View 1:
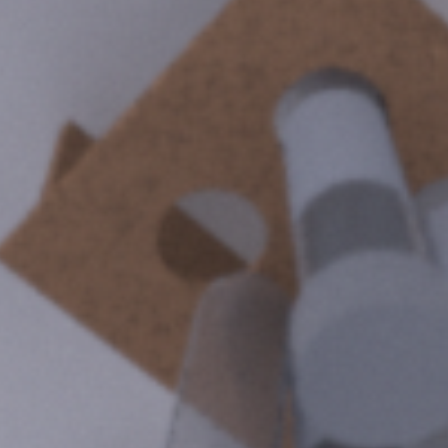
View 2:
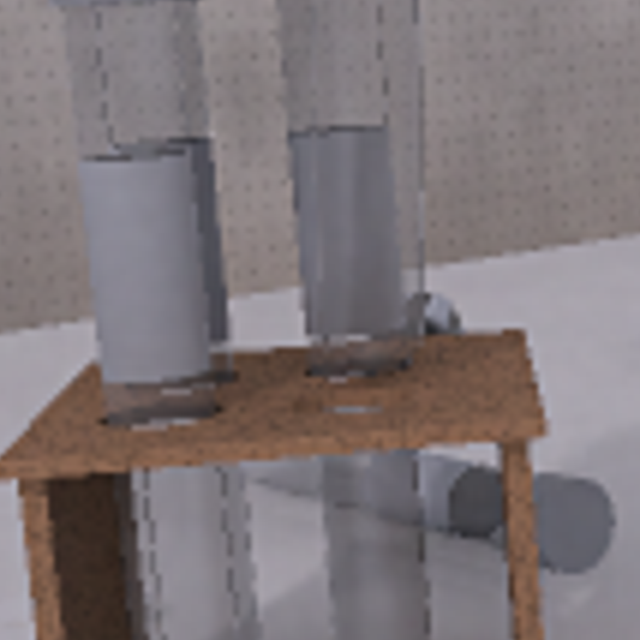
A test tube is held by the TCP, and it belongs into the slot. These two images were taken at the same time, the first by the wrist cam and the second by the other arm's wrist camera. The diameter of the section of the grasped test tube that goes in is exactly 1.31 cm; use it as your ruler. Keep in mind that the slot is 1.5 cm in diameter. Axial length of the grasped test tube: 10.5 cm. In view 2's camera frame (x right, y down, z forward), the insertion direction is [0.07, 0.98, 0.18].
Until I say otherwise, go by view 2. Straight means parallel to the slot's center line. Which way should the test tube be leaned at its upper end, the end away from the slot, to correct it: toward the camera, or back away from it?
Back away from it

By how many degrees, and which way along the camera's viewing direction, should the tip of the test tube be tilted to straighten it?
5° toward the camera

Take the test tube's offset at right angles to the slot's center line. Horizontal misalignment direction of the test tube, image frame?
right

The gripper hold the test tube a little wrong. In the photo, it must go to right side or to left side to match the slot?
Left side

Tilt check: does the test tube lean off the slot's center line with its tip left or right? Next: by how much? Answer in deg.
3° left

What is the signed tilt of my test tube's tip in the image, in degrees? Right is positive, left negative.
-3°

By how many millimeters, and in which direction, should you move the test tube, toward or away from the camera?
9 mm toward the camera

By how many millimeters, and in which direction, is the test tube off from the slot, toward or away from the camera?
9 mm away from the camera

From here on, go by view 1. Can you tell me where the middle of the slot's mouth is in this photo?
(212, 240)

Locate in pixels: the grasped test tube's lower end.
(248, 296)

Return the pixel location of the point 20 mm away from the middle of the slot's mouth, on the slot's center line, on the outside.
(211, 317)

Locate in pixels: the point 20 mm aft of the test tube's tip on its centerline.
(234, 378)

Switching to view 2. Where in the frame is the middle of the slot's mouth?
(351, 400)

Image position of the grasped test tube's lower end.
(373, 371)

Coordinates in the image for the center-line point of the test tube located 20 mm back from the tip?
(370, 213)

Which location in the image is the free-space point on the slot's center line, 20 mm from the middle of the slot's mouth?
(337, 236)

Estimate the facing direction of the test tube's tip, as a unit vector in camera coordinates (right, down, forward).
[0.00, 0.97, 0.25]

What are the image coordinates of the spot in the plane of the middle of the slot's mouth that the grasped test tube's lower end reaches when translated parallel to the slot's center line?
(374, 385)

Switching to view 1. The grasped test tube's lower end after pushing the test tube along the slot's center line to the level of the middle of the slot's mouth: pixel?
(248, 290)

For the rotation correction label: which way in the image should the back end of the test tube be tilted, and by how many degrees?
Right, 6°

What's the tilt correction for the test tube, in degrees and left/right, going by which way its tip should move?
6° left

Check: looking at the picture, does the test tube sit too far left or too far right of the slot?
Too far right

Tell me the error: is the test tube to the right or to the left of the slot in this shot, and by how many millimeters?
To the right, 5 millimeters
